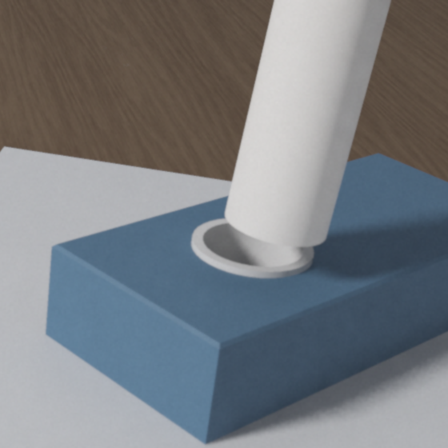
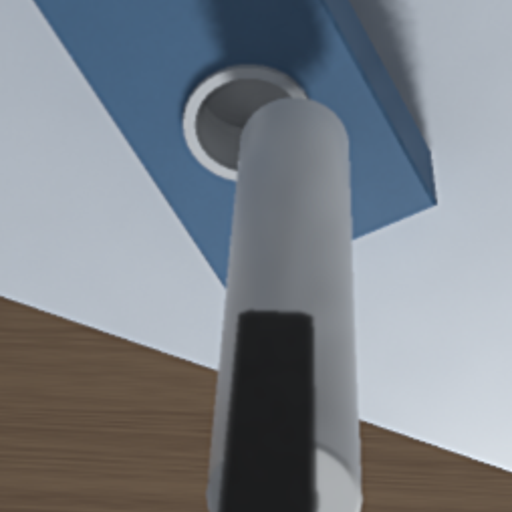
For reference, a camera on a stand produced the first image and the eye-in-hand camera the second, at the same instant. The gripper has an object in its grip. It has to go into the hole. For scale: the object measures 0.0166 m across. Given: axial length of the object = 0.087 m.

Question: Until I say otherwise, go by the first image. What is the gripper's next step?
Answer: Tilt the object's tail end 5° to the left and 3° toward the viewer, pivoting on its tip. Shift the object 3.1 mm to the left and 6.3 mm away from the viewer. Then guide it straight in.
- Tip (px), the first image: (275, 224)
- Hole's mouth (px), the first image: (253, 243)
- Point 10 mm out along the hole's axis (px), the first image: (261, 189)
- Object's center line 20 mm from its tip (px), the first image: (305, 105)
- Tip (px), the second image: (294, 147)
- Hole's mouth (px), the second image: (249, 126)
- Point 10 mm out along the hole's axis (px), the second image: (247, 160)
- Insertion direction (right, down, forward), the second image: [0.02, -0.59, 0.80]
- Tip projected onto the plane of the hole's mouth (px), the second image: (294, 124)
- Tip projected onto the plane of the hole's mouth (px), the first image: (269, 262)

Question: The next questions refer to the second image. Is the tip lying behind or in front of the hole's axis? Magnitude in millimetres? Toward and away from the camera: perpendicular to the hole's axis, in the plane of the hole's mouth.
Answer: In front, 0.5 mm

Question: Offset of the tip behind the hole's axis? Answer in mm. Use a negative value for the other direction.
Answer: -0.5
